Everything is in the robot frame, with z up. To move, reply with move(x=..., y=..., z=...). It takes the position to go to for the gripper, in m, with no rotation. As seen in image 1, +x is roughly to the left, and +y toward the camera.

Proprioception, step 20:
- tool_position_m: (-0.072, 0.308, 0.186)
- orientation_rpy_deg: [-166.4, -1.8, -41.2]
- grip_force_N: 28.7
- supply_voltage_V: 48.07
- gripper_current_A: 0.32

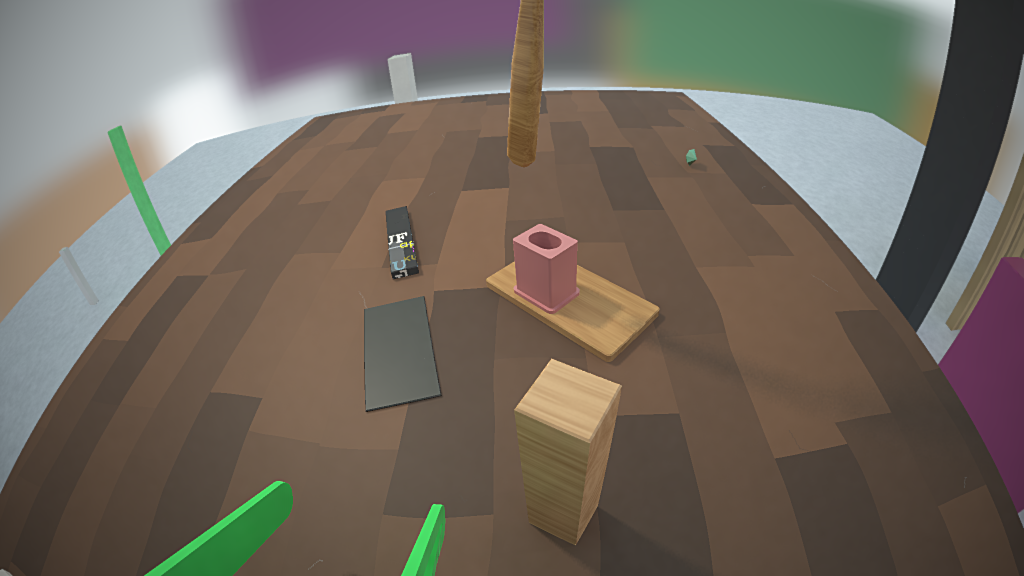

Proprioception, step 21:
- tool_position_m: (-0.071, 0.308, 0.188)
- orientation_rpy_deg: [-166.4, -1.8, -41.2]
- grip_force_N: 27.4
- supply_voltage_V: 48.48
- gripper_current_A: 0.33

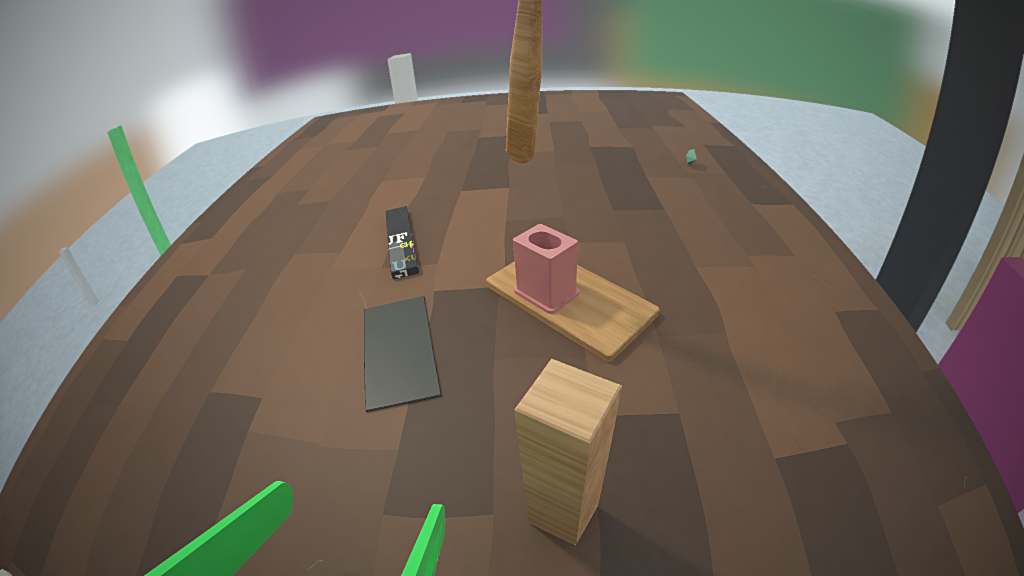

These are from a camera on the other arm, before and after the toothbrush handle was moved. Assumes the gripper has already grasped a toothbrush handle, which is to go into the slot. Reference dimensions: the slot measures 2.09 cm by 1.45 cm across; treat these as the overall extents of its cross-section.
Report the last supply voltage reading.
48.48 V
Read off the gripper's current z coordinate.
0.188
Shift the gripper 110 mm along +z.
move(x=-0.071, y=0.308, z=0.298)
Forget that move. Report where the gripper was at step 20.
(-0.072, 0.308, 0.186)
